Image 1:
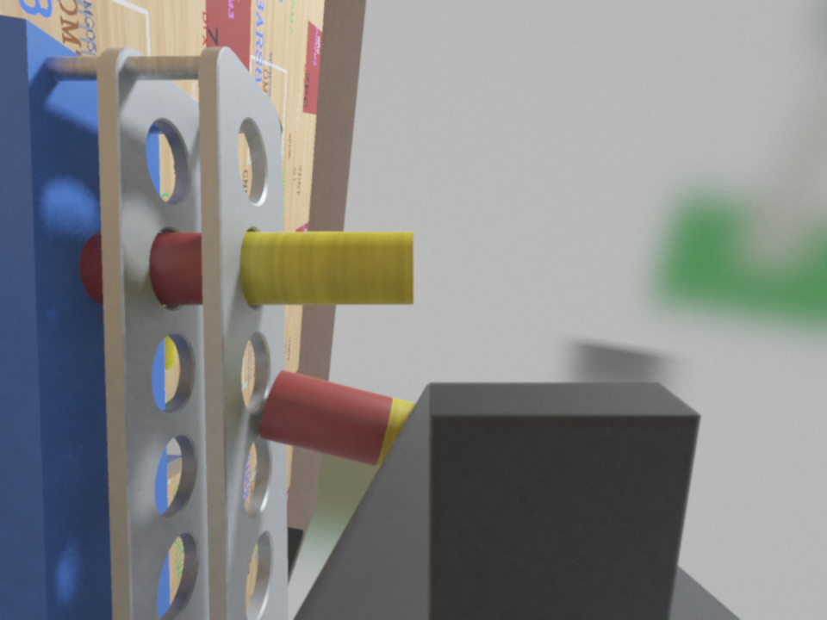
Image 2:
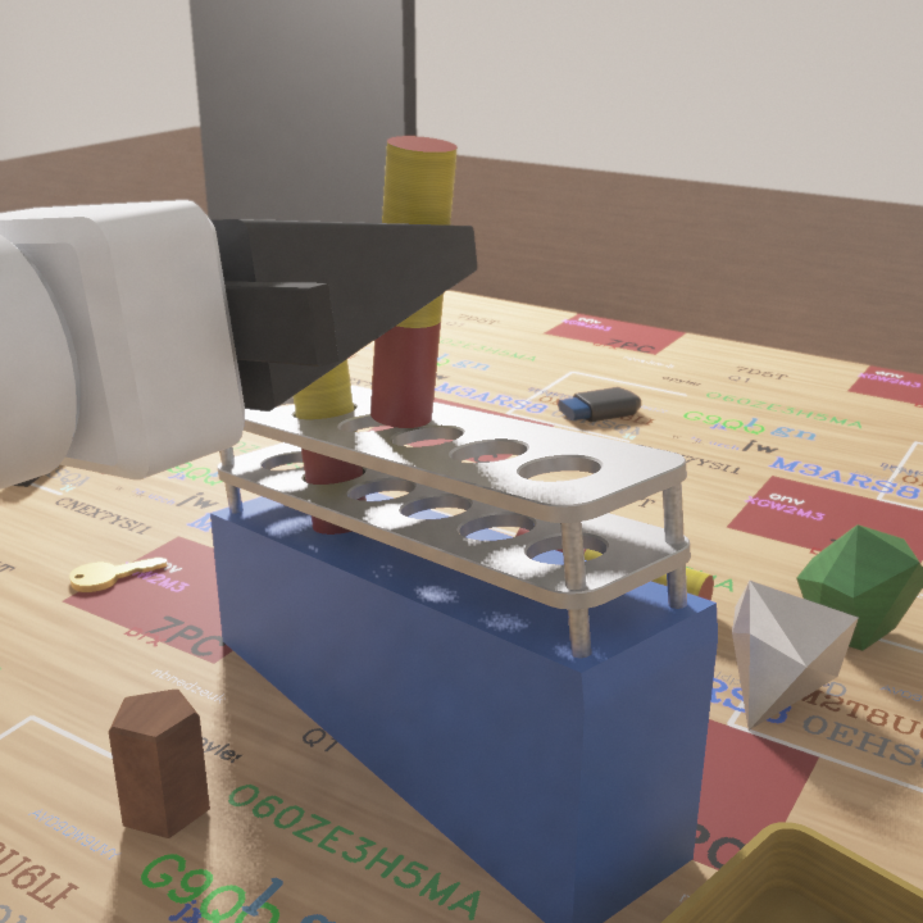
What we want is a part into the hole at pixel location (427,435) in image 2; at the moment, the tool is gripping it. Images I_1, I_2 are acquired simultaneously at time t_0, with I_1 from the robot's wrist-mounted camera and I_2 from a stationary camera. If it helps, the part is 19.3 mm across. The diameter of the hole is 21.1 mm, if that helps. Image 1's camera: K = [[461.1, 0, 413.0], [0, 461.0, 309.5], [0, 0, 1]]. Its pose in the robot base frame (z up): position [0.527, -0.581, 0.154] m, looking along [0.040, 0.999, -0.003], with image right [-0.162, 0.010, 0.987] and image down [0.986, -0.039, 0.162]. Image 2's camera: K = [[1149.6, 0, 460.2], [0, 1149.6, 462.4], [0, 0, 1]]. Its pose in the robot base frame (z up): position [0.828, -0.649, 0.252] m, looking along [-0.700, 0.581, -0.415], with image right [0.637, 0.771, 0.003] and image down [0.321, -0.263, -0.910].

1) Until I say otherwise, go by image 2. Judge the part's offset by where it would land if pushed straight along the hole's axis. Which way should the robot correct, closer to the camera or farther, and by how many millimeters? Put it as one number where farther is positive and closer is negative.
-18 mm

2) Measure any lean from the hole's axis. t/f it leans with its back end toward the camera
true

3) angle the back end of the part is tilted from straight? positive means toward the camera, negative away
+11°

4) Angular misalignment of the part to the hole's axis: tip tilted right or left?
left

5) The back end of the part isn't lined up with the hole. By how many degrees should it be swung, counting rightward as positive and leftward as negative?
-10°
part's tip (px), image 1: (273, 403)
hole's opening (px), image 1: (259, 475)
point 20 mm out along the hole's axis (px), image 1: (333, 475)
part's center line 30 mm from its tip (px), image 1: (377, 429)
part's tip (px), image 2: (401, 414)
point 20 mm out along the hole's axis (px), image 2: (419, 368)
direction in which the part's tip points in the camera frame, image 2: [-0.09, 0.89, 0.45]
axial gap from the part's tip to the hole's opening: 3 mm
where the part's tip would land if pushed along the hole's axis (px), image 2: (402, 422)
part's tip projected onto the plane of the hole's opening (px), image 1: (263, 403)

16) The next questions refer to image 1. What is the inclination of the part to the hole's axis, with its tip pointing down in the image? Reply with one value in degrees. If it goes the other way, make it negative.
-13

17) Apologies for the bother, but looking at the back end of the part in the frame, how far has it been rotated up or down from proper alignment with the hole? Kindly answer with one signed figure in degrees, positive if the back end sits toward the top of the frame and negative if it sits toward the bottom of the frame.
-13°
